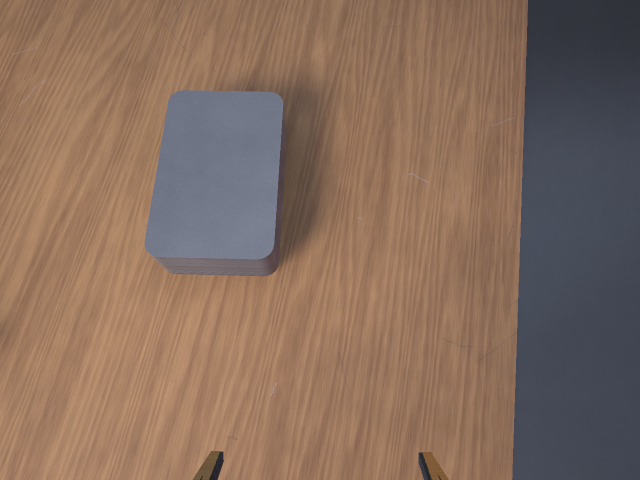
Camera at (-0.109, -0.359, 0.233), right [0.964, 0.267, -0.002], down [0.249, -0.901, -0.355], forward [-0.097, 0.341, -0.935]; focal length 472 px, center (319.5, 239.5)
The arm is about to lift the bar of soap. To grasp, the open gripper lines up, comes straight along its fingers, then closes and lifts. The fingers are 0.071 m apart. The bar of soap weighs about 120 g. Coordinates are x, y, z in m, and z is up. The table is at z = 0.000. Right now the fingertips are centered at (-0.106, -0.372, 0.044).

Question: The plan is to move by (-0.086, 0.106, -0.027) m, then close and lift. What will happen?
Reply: It's held firmly, and lifts cleanly.

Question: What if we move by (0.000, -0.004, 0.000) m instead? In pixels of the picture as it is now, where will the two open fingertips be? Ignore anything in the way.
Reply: (219, 469) and (415, 470)

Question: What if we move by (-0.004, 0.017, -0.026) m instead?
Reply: (240, 406) and (405, 406)

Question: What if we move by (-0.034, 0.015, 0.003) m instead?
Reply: (150, 389) and (338, 390)

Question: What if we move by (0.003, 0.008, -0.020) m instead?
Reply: (246, 434) and (419, 435)

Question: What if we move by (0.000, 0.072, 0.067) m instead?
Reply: (263, 206) and (513, 207)

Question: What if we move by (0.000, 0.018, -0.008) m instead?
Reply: (243, 405) and (423, 406)

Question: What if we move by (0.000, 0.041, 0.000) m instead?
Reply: (258, 346) and (438, 346)
